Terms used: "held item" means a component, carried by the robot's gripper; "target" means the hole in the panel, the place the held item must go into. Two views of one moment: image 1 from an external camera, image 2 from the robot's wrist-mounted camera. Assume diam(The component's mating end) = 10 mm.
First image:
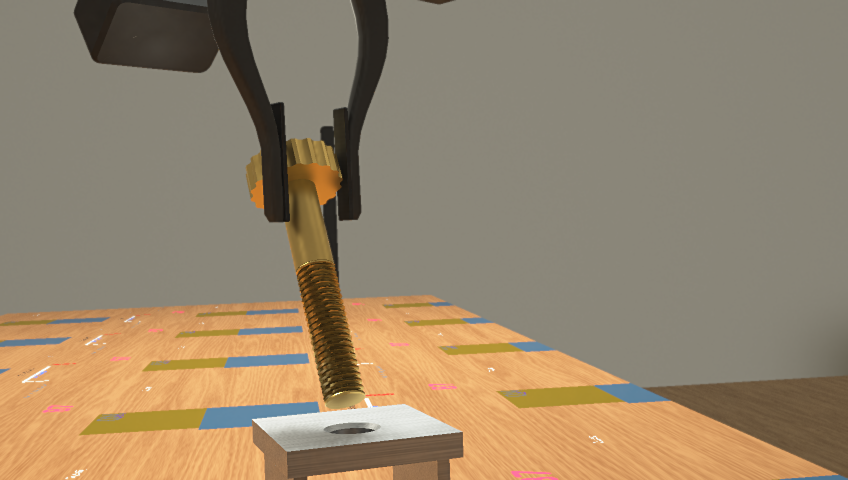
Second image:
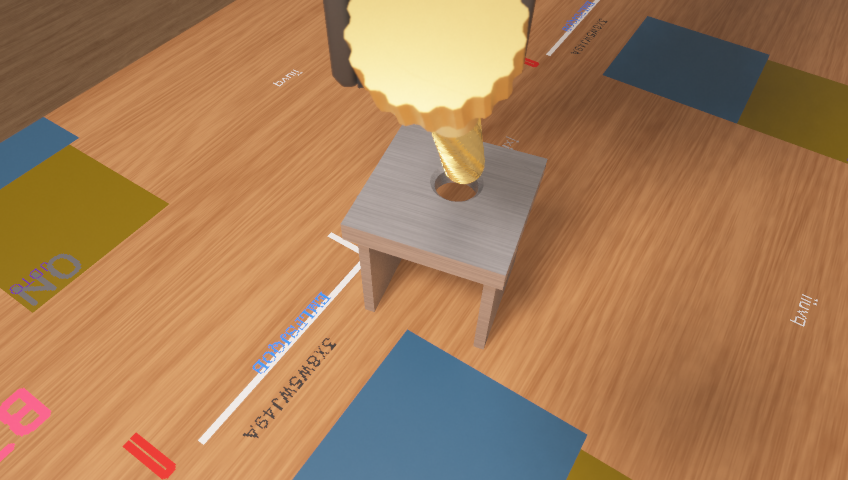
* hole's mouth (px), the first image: x=352, y=428
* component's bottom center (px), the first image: x=345, y=401
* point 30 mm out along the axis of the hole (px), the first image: x=347, y=298
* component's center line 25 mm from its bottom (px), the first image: x=323, y=305
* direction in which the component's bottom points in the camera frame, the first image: [0.25, 0.86, -0.45]
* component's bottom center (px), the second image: x=464, y=165
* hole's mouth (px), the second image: x=456, y=182
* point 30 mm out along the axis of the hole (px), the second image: x=465, y=81
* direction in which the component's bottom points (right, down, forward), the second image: [0.13, 0.16, 0.98]
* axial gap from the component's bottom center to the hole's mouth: 6 mm
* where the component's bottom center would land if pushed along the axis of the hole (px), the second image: x=462, y=183
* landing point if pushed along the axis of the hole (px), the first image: x=346, y=428
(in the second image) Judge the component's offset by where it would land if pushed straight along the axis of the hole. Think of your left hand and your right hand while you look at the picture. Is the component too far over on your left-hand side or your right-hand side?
It's too far over on the right-hand side.
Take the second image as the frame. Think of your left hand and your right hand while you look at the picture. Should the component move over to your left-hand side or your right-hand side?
It should move over to the left-hand side.
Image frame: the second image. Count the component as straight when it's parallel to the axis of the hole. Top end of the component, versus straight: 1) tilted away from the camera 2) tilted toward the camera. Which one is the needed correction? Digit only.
1
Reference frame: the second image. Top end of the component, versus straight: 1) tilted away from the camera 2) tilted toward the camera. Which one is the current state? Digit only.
2
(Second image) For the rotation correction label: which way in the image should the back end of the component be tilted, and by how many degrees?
Right, 5°
